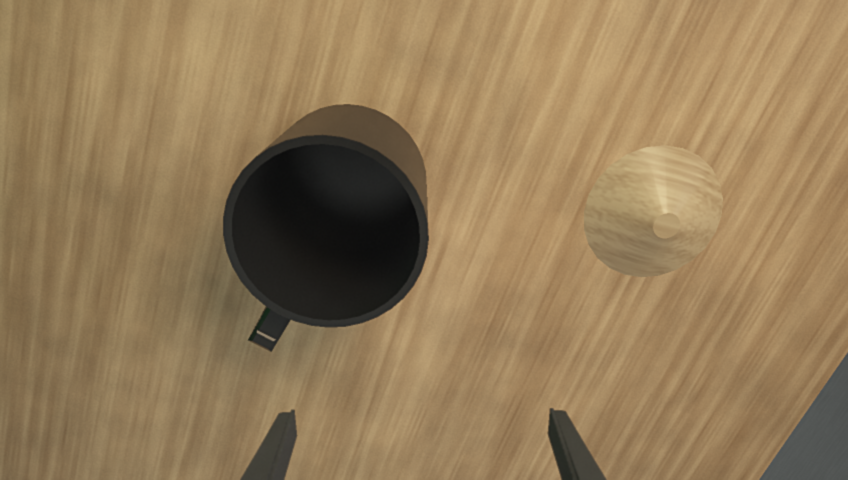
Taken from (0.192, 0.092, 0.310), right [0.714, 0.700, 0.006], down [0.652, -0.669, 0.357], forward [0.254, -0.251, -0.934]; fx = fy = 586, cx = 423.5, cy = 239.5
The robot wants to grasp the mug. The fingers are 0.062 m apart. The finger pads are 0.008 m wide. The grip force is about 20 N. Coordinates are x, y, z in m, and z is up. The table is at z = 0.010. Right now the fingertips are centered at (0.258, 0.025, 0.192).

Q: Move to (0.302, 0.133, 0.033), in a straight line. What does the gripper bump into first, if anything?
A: Nothing
